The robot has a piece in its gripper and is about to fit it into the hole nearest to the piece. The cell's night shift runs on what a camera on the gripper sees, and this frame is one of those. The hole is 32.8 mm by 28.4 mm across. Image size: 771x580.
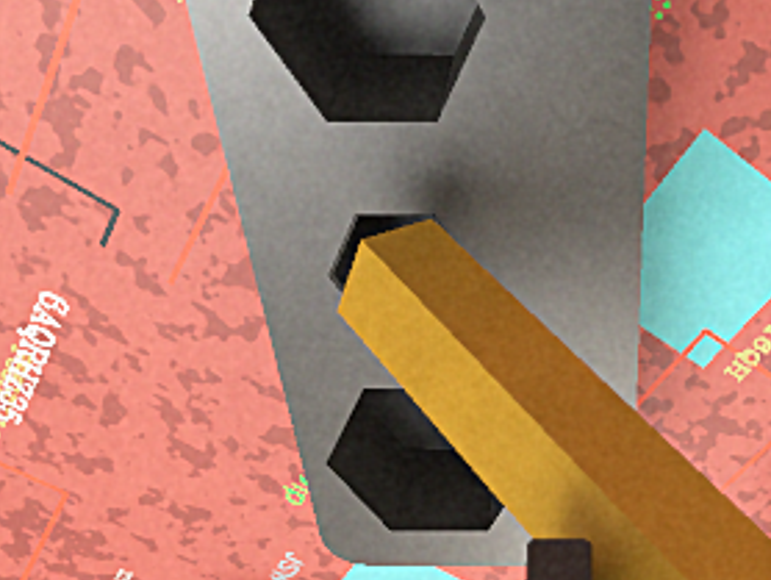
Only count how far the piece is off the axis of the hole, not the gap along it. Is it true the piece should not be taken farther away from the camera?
No
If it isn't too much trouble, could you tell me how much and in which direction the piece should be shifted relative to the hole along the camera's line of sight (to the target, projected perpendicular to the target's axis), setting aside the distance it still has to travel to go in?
9 mm away from the camera
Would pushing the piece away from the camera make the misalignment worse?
No
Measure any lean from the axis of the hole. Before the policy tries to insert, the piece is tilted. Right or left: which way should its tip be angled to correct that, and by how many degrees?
Right, 32 degrees
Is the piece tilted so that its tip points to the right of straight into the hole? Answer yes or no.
no
